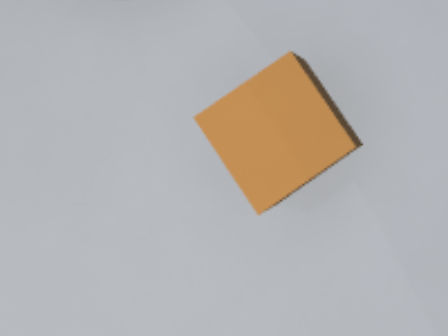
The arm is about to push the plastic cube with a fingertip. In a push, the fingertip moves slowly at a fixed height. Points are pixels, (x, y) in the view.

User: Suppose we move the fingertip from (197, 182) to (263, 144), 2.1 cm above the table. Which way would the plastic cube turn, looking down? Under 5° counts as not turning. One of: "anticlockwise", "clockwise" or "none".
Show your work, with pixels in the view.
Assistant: In the view, it goes mostly right.
The center of mass is at (283, 131).
The push's line passes through the center of mass.
Pushing right, through the center of mass, slides it with almost no turn.
Answer: none
